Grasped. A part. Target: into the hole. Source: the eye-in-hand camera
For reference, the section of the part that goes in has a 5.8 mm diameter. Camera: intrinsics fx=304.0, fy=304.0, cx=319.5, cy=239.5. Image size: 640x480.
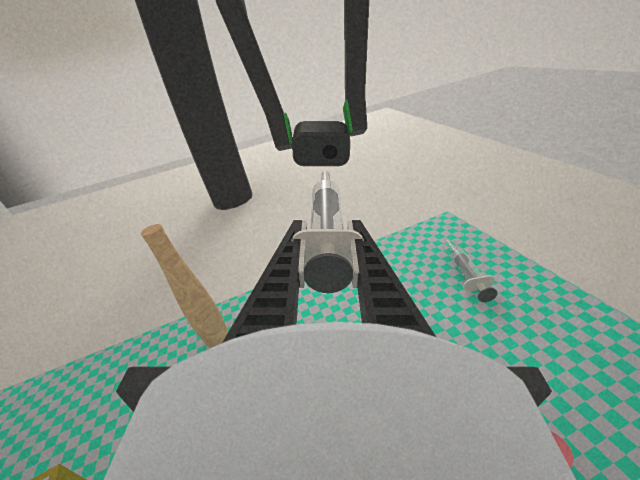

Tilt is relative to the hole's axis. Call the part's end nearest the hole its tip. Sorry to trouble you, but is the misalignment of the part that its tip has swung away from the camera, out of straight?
Yes
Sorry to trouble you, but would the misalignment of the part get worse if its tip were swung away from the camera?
Yes
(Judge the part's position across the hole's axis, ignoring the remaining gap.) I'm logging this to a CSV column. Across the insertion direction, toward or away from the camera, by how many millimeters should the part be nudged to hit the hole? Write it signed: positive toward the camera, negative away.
1.6
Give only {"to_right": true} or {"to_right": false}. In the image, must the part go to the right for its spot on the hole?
{"to_right": true}
